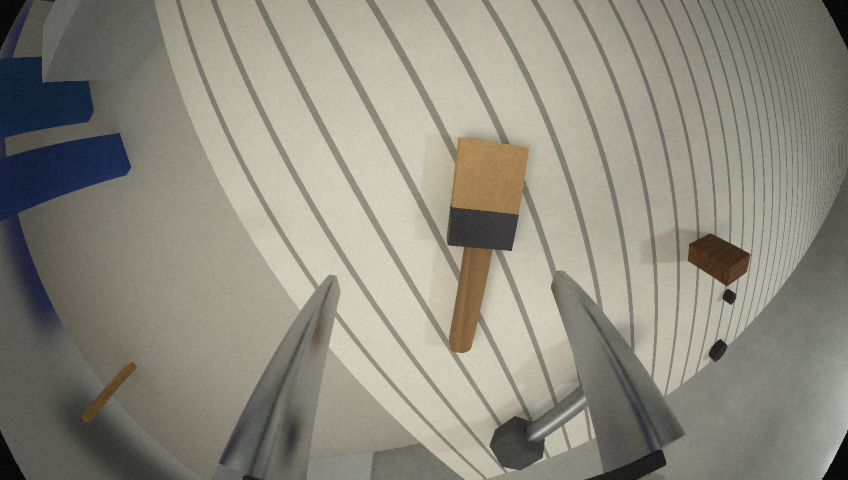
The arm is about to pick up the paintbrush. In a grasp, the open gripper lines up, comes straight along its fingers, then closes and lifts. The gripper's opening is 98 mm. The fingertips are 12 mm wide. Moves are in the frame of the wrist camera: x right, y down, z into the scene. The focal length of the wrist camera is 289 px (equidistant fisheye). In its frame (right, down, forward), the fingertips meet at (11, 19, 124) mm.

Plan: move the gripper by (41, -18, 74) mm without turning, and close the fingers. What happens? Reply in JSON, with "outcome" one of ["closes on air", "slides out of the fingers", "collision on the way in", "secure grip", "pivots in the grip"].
{"outcome": "secure grip"}

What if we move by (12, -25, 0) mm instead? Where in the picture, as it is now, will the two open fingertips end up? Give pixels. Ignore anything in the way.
(363, 226) and (575, 225)

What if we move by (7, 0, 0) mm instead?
(354, 283) and (566, 278)

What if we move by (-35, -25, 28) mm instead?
(294, 229) and (470, 226)

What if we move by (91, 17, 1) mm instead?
(535, 318) and (674, 299)
